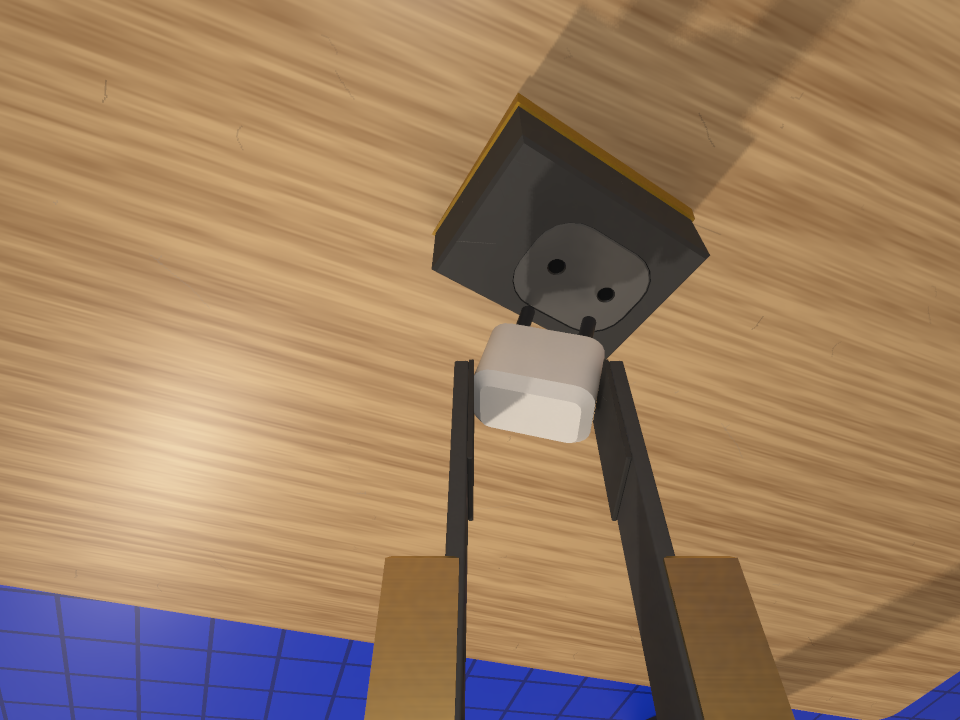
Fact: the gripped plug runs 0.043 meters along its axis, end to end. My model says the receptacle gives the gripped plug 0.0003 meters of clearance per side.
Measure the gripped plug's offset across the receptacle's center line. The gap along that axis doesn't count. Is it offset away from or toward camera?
Away
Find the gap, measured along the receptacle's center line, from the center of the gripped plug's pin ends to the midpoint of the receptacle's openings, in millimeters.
5
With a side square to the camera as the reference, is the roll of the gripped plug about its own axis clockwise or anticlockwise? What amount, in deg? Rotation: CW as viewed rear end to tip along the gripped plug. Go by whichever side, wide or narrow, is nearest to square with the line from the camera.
8.4 degrees anticlockwise
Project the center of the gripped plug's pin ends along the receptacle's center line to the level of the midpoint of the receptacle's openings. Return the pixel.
(557, 305)
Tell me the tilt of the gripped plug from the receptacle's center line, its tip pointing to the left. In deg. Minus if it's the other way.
-15.7
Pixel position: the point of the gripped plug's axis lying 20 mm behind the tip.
(546, 357)
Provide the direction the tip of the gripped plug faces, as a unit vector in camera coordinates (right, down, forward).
[0.27, -0.65, 0.71]
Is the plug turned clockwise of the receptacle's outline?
No.
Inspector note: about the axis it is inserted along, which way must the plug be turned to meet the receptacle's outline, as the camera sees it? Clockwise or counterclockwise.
clockwise
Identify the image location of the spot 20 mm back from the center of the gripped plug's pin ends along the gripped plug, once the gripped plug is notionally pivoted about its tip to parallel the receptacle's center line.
(565, 357)
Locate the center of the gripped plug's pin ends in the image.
(558, 315)
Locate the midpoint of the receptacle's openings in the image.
(581, 281)
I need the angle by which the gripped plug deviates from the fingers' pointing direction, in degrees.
15.8
